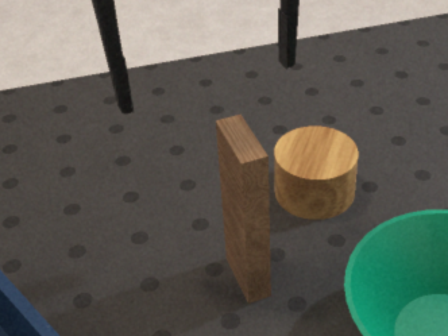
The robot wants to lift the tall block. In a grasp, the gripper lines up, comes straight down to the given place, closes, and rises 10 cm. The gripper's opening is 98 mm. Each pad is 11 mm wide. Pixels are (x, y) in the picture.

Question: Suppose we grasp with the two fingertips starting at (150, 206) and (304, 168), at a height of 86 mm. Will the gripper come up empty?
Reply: No
